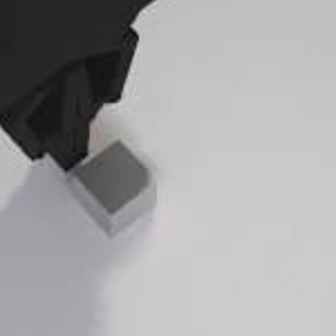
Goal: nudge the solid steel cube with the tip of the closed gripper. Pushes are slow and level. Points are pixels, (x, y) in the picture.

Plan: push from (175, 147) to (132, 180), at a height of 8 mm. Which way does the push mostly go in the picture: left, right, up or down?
left

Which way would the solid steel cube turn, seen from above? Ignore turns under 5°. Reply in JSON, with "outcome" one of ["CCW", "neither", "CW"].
{"outcome": "neither"}
